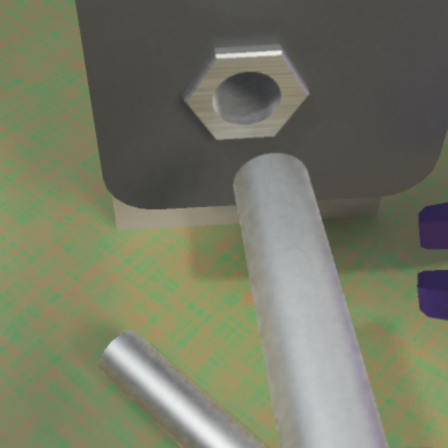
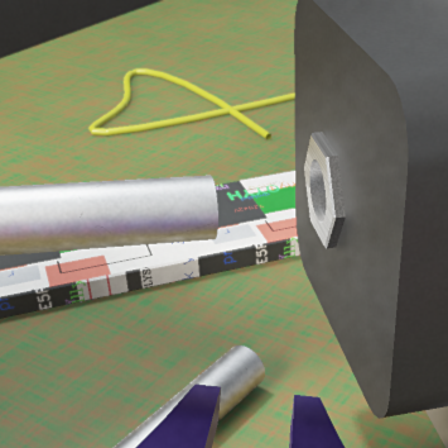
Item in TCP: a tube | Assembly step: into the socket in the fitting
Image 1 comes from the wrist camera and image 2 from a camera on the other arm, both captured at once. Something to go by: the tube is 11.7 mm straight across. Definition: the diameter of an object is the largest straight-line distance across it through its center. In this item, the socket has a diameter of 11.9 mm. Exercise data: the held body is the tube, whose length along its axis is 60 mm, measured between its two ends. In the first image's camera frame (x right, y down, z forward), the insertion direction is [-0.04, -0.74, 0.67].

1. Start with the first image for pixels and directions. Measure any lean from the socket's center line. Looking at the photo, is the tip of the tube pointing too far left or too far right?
It's pointing too far left.
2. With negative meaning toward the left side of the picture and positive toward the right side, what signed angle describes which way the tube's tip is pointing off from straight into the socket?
-2°
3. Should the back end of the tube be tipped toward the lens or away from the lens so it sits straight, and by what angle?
Away from the lens, 4°
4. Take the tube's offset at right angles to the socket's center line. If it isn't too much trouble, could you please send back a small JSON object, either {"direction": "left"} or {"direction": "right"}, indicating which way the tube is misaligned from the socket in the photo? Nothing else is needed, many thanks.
{"direction": "right"}
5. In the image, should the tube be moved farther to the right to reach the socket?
No
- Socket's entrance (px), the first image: [246, 99]
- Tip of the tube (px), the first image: [270, 182]
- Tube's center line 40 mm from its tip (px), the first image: [324, 408]
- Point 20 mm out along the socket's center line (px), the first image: [260, 181]
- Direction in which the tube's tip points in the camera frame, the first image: [-0.06, -0.69, 0.72]
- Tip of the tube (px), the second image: [212, 207]
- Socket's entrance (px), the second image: [317, 191]
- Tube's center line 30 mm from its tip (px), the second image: [42, 218]
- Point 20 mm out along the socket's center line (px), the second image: [213, 203]
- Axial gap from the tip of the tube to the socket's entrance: 20 mm
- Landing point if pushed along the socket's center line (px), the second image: [319, 194]
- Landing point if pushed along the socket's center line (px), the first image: [255, 98]
